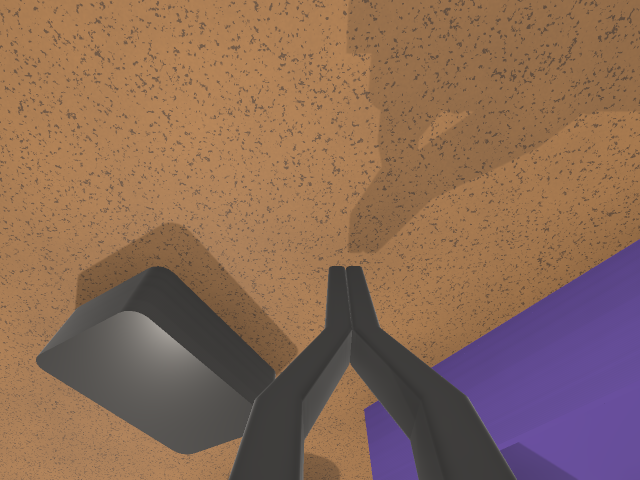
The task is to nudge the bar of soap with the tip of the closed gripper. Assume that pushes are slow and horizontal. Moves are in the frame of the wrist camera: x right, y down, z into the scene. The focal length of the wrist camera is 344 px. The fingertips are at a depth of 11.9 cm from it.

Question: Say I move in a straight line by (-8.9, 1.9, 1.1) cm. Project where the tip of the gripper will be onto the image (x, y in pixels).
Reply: (106, 332)

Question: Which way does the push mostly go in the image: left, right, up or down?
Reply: left

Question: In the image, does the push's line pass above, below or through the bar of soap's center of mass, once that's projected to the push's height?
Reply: Above it

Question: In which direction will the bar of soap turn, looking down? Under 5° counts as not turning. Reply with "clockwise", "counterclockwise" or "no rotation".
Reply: counterclockwise

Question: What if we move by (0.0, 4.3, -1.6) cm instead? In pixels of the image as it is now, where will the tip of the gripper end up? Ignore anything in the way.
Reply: (348, 435)
